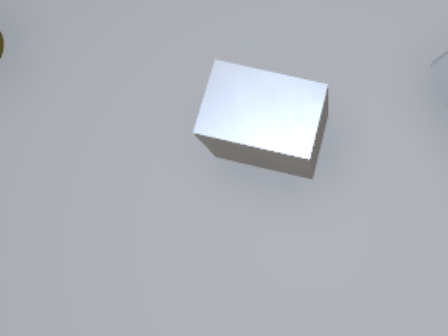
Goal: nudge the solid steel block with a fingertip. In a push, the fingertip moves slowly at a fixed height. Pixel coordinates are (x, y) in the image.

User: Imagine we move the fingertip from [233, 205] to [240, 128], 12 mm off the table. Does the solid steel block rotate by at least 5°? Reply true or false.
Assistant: true
